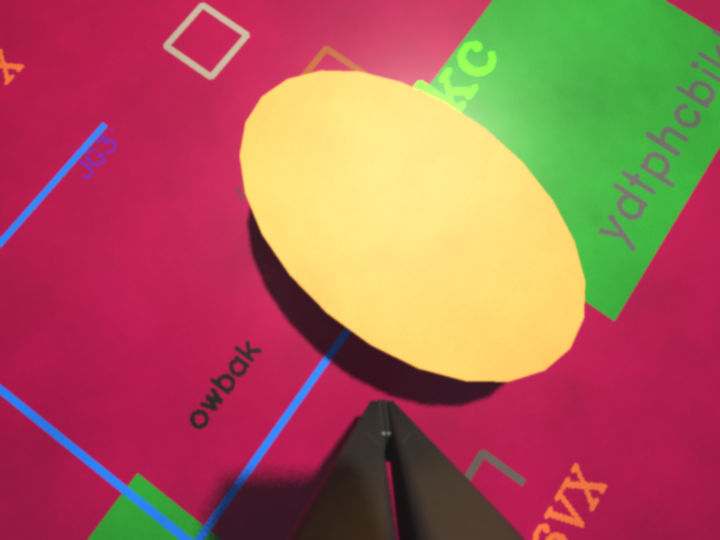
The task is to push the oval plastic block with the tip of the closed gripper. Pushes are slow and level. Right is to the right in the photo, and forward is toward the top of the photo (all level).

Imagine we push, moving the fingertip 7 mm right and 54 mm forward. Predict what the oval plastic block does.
It slides along with almost no turn.

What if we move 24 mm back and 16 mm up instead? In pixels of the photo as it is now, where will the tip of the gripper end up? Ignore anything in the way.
[386, 510]

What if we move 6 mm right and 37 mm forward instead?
[397, 307]
